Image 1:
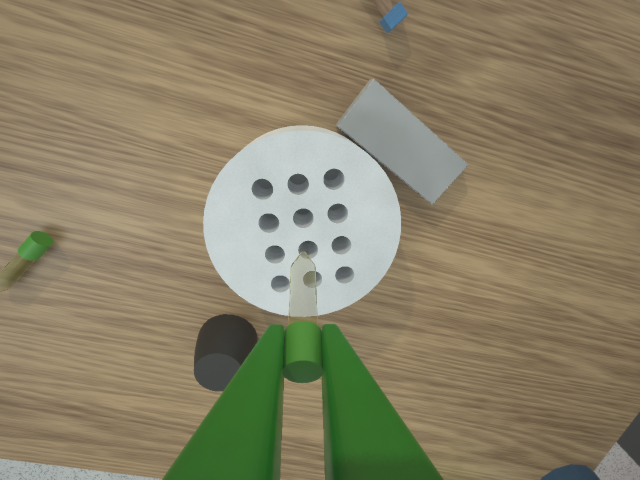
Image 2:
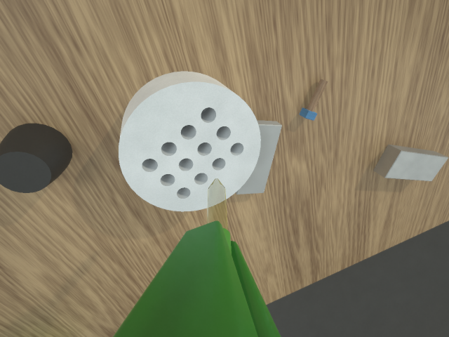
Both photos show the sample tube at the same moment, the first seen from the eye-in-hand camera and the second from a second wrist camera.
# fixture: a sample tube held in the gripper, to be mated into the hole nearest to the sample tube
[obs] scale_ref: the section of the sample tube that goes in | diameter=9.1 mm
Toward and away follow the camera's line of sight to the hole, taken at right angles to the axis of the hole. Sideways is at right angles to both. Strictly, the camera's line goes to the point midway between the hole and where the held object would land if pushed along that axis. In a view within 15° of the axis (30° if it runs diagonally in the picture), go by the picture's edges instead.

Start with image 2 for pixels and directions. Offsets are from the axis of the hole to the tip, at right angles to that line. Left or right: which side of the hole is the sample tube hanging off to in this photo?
left
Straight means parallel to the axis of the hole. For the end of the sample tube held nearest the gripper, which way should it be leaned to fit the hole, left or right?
right
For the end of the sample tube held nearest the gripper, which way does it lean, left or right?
left
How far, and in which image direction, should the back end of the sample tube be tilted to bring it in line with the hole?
16.6° to the right
